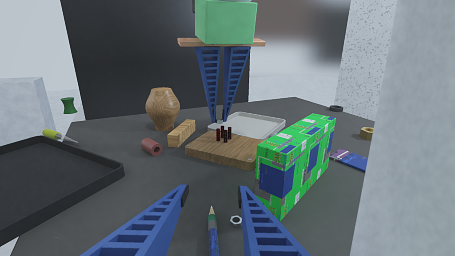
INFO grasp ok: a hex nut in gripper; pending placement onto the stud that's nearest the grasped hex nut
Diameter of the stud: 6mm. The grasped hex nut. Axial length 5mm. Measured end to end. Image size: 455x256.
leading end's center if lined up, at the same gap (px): (218,122)
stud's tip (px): (218,128)
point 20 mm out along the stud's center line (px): (218,115)

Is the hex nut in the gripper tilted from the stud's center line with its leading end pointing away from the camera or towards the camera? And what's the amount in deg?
Unclear from this view: probably between 29° towards and 6° away. A closer look or another angle would help.

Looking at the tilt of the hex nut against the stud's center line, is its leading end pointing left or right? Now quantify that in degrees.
Hard to tell from this view: probably between 13° left and 22° right. A closer look or another angle would help.
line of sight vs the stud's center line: 69°
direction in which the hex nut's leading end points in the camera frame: [-0.08, 0.97, 0.24]
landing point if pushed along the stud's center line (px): (219,129)

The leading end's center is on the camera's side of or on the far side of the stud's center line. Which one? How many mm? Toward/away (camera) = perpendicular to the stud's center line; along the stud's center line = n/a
Unclear from this view: probably between 8.0 mm to the camera's side and 10.0 mm to the far side. A closer look or another angle would help.
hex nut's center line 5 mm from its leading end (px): (219,119)
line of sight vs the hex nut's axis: 77°
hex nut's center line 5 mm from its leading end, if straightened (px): (218,119)
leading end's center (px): (219,122)
